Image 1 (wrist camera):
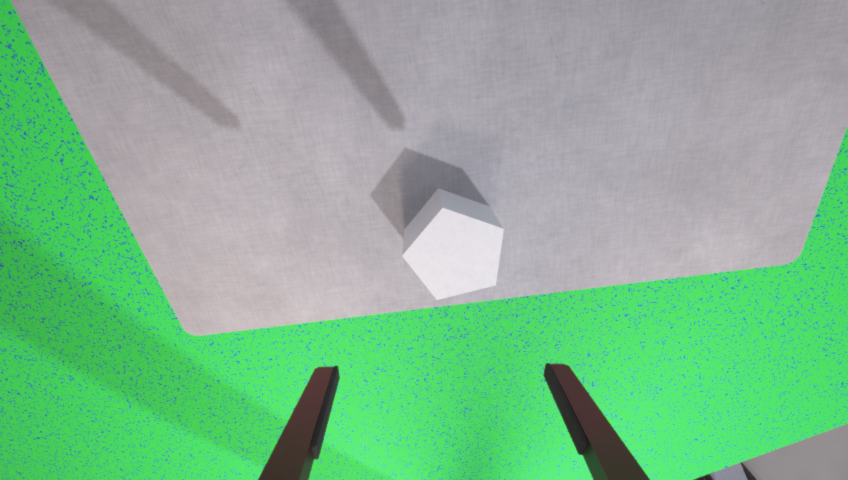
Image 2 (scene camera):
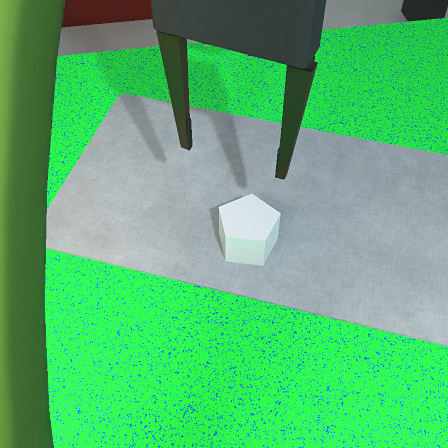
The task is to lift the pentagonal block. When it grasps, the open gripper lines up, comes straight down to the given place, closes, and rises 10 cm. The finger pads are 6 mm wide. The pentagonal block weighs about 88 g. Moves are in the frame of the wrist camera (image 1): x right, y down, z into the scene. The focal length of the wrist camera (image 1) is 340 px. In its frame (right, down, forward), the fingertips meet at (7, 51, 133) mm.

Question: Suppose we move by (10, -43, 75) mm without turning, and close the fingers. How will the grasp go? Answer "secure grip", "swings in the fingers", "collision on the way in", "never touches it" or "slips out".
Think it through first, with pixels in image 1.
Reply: Open fingertips: (386, 252) and (516, 252)
Their height above the table: 33 mm
Way in: clear.
The fingers overlap it by 7 mm from their tips.
Width at the pads: 57 mm
Once gripped, the pads press on it head-on.
Weight: about 88 g
Center of mass: (452, 243), 2 mm horizontally from the middle of where it's gripped
The pads can hold that.
Answer: secure grip
